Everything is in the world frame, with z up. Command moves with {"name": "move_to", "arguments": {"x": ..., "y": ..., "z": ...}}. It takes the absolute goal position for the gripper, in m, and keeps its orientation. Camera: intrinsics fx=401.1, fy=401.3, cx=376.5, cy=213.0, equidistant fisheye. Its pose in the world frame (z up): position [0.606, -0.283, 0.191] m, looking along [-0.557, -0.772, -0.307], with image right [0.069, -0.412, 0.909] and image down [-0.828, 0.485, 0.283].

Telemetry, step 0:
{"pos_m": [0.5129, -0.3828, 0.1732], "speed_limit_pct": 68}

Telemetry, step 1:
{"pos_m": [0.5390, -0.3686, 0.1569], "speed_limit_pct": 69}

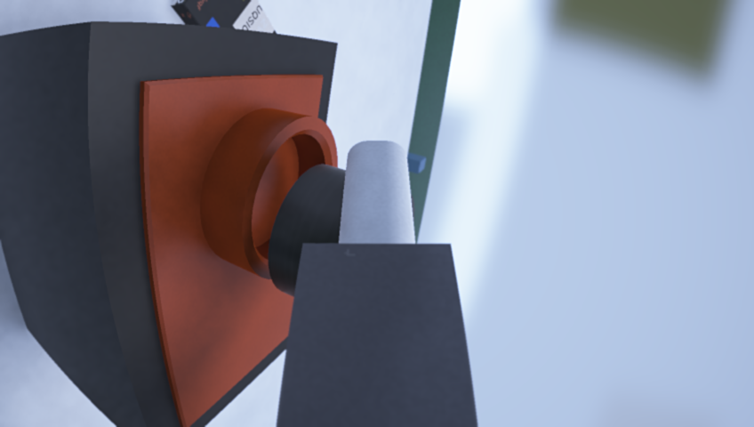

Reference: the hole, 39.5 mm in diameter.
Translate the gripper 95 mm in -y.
{"name": "move_to", "arguments": {"x": 0.5390, "y": -0.4636, "z": 0.1569}}

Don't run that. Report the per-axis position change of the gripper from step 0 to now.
[0.0261, 0.0142, -0.0163]
